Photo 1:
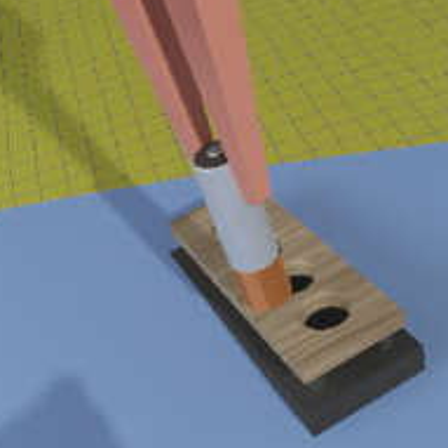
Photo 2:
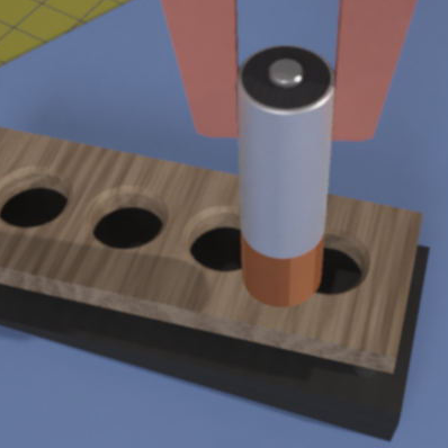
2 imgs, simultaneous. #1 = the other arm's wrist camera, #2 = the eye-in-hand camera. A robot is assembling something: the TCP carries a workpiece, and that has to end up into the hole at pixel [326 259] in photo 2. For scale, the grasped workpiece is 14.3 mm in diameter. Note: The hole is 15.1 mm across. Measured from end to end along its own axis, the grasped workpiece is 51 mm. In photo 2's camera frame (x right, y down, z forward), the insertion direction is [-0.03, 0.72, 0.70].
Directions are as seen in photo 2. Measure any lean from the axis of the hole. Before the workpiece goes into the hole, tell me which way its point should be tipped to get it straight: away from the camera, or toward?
Toward
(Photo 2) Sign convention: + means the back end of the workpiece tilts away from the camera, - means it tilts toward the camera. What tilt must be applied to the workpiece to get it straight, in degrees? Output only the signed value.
+3
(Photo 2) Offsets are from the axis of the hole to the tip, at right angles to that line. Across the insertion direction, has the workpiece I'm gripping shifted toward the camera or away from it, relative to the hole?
It has shifted toward the camera.
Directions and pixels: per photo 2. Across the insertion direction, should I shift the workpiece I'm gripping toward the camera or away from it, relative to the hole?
I should shift it away from the camera.
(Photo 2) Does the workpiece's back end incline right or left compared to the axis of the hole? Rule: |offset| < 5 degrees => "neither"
neither
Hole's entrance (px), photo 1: (324, 309)
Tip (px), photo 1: (268, 294)
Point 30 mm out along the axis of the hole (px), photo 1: (305, 229)
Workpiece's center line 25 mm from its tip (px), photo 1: (244, 228)
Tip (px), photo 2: (281, 274)
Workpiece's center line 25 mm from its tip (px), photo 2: (283, 187)
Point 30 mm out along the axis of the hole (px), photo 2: (337, 153)
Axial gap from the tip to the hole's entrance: 10.4 mm
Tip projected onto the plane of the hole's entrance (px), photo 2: (279, 308)
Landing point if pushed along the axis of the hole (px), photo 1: (276, 321)
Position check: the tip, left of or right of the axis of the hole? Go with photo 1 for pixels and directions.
Left
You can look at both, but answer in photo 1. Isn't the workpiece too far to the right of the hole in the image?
No
